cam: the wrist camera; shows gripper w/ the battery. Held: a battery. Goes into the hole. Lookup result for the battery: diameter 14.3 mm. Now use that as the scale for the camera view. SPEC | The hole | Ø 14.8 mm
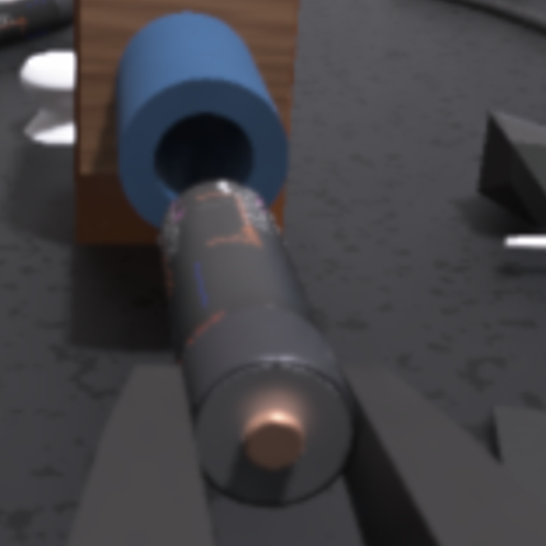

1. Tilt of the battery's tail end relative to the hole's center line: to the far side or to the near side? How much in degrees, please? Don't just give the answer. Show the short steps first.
If it were straight, the battery would be seen about 23° from end-on
It's seen about 20° from end-on
Its tail end leans 23 - 20 = 3° to the near side, so its leading end points to the far side
Answer: Near side, 3°

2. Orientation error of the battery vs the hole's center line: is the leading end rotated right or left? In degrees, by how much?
Left, 1°

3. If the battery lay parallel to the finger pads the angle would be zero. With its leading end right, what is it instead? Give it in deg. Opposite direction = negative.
0
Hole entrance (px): [203, 160]
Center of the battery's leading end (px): [217, 236]
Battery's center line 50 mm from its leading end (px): [272, 436]
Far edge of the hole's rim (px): [214, 206]
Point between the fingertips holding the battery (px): [255, 397]
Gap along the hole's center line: 30.1 mm
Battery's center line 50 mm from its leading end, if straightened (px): [269, 465]
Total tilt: 3°
